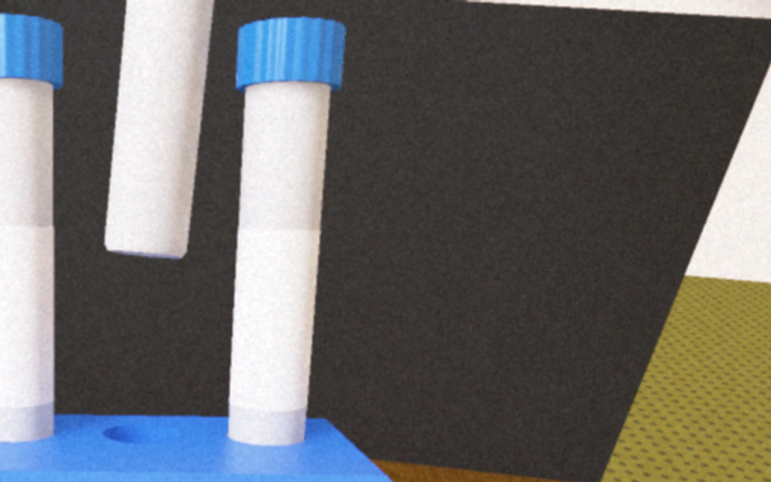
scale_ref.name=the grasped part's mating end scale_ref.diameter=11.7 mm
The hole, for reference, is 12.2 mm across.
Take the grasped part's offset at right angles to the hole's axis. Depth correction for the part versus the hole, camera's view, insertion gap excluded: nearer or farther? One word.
farther
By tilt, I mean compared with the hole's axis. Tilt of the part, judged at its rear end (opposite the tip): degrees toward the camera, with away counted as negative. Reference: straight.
-5°
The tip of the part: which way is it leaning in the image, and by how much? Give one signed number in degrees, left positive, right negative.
5°
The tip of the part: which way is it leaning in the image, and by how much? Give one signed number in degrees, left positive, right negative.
5°
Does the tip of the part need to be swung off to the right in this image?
Yes.
